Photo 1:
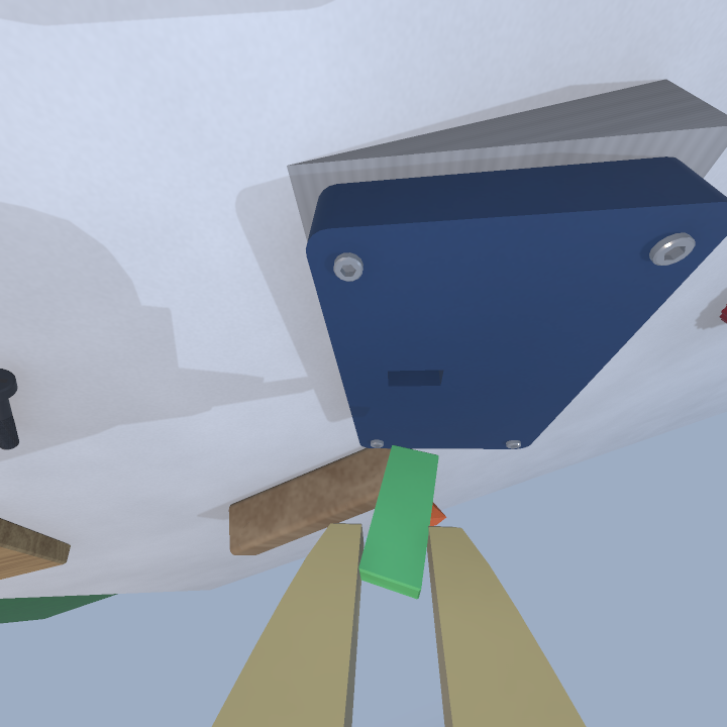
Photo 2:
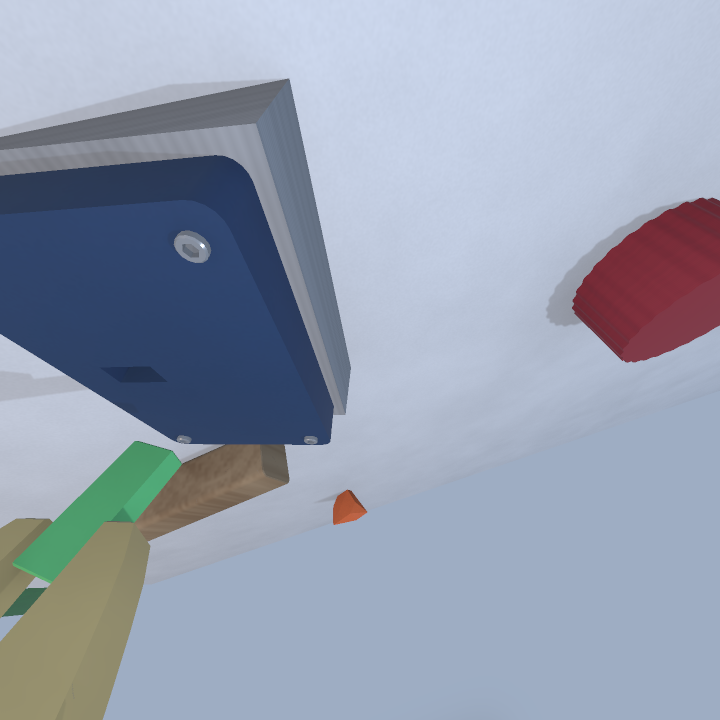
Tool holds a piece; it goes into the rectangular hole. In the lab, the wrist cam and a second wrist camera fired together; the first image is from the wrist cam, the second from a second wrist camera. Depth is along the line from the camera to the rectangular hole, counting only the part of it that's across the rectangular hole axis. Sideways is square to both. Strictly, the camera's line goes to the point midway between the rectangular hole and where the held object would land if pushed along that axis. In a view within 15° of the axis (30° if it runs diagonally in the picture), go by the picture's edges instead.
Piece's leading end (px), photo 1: (414, 455)
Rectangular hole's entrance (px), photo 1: (414, 378)
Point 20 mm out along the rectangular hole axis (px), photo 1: (421, 476)
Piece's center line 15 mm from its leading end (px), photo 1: (401, 520)
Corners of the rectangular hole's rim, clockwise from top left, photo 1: (387, 371), (443, 369), (440, 385), (388, 386)
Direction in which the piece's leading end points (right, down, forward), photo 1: [0.29, -0.62, 0.73]
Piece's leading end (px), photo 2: (159, 451)
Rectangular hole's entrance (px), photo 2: (134, 374)
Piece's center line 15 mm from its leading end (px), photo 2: (101, 515)
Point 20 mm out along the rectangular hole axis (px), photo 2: (81, 471)
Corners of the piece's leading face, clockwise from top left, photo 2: (136, 439), (172, 450), (182, 463), (147, 452)
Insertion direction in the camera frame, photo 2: [0.04, -0.81, 0.58]
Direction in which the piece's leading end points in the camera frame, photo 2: [0.29, -0.62, 0.73]
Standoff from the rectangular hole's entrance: 11.0 mm
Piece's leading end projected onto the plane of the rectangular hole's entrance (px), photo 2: (177, 408)
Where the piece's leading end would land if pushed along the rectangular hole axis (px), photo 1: (412, 412)

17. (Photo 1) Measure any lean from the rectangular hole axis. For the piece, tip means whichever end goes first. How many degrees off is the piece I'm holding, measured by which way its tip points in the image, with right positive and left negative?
12°

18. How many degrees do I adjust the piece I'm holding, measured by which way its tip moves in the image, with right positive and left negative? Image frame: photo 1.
-12°

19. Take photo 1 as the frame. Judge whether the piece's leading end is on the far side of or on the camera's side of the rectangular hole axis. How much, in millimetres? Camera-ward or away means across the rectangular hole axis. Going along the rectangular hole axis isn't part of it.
Far side, 15.9 mm

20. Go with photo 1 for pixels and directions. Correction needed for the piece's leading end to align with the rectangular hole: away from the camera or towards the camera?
Towards

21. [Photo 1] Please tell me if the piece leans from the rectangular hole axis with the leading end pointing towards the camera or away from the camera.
Away

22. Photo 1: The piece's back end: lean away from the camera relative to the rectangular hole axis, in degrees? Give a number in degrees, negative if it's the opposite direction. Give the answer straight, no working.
-16

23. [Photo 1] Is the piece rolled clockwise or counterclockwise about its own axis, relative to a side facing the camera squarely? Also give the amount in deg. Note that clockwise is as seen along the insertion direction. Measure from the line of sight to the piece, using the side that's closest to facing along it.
Counterclockwise, 3 degrees

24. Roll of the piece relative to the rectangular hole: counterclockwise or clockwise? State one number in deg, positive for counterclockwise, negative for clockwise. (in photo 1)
-1

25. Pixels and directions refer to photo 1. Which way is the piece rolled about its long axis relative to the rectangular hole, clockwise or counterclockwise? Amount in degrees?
Clockwise, 1 degree
